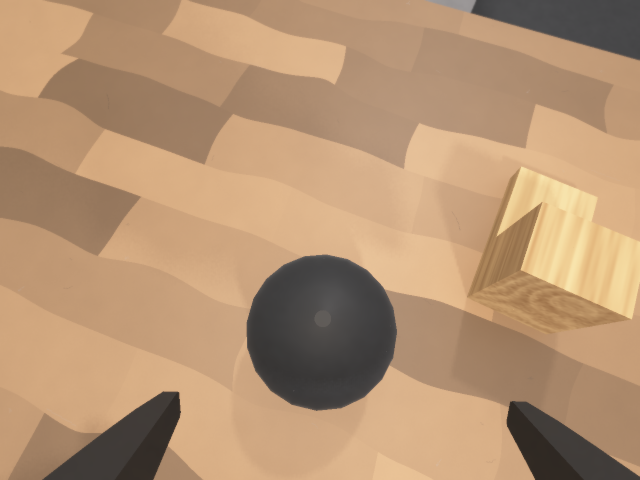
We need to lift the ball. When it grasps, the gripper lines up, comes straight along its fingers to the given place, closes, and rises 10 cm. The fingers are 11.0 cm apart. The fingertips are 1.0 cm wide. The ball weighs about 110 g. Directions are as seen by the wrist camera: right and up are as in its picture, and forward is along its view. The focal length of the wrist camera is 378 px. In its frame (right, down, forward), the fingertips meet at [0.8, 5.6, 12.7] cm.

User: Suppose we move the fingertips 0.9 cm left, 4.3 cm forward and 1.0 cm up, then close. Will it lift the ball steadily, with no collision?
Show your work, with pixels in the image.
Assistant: Open fingertips: [196, 339] and [441, 346]
Their height above the table: 4.6 cm
Way in: clear.
The fingers overlap it by 2.3 cm from their tips.
Width at the pads: 6.6 cm
Once gripped, the pads press on it about 15° from head-on.
Weight: about 110 g
Center of mass: [321, 329]
The pads can hold that.
Answer: Yes.

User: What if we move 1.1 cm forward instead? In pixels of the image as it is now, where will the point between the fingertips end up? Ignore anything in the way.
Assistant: [343, 393]

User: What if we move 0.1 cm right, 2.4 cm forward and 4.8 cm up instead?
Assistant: [343, 260]
